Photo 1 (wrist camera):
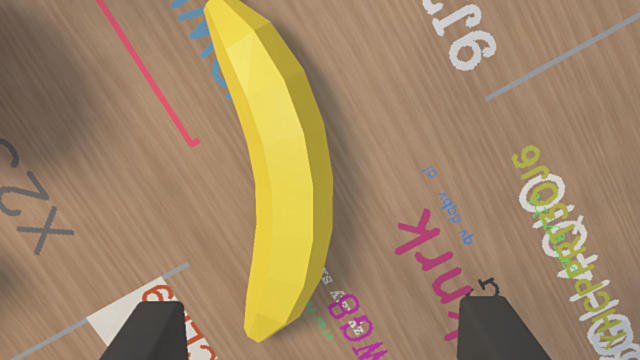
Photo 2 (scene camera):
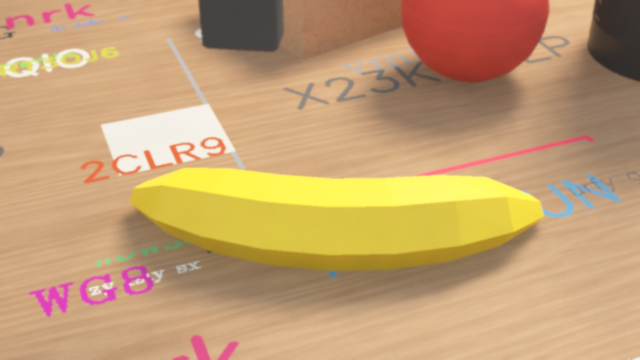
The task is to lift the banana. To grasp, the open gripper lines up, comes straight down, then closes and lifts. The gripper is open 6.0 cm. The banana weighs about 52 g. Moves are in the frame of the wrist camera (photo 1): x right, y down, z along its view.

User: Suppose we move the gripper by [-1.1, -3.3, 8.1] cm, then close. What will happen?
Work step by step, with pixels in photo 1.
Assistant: Open fingertips: [210, 183] and [371, 180]
Their height above the table: 0.9 cm
Way in: clear.
The fingers overlap it by 1.6 cm from their tips.
Width at the pads: 2.8 cm
Once gripped, the pads press on it about 5° from head-on.
Weight: about 52 g
Center of mass: [280, 180], 0.5 cm horizontally from the middle of where it's gripped
The pads can hold that.
Answer: It's held firmly, and lifts cleanly.
